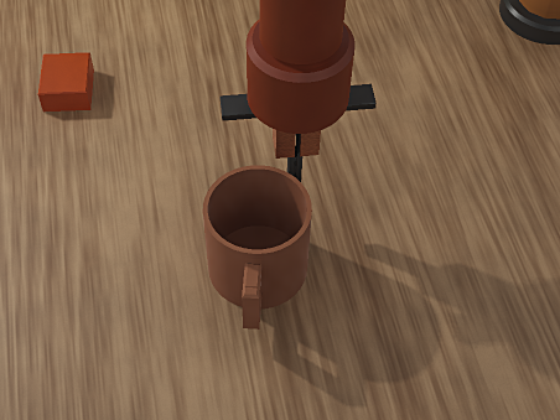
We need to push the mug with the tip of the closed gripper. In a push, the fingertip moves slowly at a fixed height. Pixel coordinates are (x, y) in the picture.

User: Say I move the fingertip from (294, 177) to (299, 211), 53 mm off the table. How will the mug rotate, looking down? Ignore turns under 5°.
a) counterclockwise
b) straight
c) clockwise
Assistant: c
